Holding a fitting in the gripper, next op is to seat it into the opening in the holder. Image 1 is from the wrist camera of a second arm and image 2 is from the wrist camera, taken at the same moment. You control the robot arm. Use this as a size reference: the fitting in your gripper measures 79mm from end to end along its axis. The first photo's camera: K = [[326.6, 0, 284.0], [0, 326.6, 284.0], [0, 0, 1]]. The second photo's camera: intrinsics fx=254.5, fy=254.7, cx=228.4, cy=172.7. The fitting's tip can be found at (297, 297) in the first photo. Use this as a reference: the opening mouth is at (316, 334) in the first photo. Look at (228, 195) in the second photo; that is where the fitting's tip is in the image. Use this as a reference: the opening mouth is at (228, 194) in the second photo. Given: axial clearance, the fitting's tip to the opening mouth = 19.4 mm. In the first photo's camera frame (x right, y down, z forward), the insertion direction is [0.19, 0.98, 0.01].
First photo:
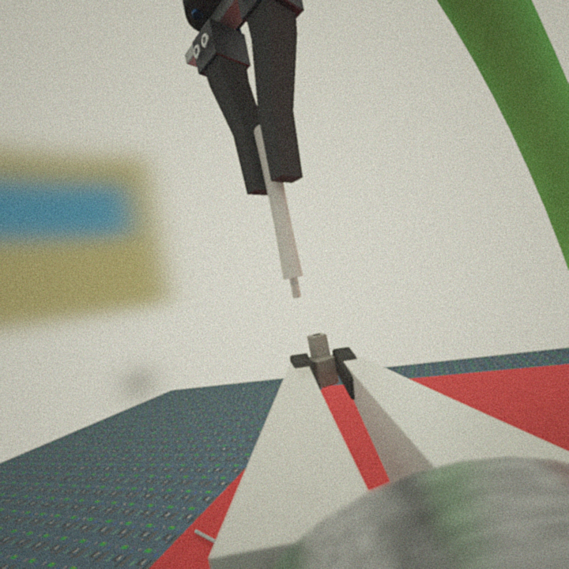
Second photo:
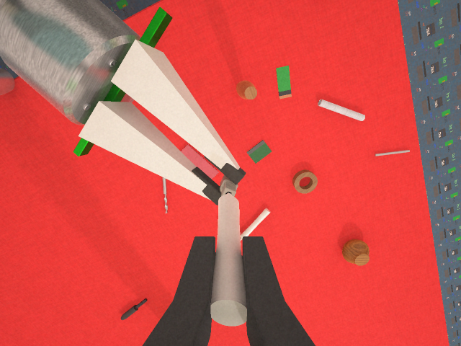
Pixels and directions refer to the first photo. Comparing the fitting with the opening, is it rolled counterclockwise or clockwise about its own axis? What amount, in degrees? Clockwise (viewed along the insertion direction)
Hard to tell from this view: probably between 35° clockwise and 5° counterclockwise. A closer look or another angle would help.

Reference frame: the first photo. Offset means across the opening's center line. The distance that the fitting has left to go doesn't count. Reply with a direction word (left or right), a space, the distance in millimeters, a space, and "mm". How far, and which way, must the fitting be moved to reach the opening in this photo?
right 5.6 mm

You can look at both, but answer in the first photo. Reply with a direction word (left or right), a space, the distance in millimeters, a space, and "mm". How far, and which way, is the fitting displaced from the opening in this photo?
left 5.6 mm

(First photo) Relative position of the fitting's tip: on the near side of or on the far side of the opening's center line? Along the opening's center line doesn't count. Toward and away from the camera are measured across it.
near side

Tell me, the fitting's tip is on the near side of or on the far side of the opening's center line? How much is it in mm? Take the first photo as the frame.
5.6 mm to the near side

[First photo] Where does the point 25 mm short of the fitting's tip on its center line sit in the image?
(286, 244)

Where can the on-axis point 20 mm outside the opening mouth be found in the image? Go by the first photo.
(308, 293)

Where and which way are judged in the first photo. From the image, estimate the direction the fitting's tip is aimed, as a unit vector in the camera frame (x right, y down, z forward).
[0.19, 0.98, 0.01]

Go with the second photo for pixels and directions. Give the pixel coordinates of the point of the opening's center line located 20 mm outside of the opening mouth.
(228, 208)

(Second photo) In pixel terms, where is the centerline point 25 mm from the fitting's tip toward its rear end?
(228, 217)

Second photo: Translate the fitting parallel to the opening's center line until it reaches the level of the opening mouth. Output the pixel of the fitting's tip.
(228, 183)

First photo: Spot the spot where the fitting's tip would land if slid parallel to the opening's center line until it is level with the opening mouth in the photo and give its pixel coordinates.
(305, 339)

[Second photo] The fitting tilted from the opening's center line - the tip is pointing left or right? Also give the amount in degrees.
0°
